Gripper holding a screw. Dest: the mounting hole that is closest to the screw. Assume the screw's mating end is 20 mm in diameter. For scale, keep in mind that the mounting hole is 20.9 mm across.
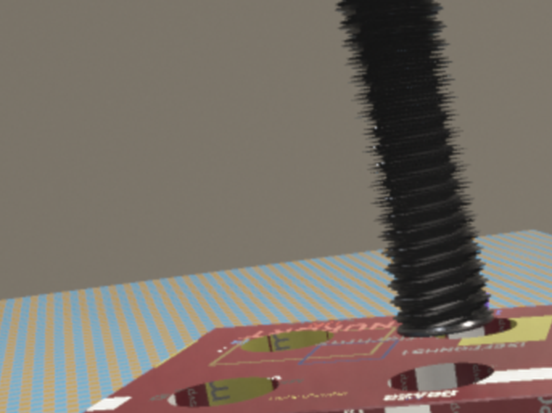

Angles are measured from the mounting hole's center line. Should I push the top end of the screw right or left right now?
Right

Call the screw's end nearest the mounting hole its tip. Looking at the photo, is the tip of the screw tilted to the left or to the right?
To the right.

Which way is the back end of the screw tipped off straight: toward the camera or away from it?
The back end is tipped away from the camera.

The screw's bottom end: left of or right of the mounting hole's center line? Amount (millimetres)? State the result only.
right, 2.2 mm

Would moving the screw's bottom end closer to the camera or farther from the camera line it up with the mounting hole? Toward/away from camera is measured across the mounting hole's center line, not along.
closer
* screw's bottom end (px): (446, 327)
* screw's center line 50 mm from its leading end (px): (399, 65)
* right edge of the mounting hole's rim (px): (494, 370)
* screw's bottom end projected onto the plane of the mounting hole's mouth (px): (452, 370)
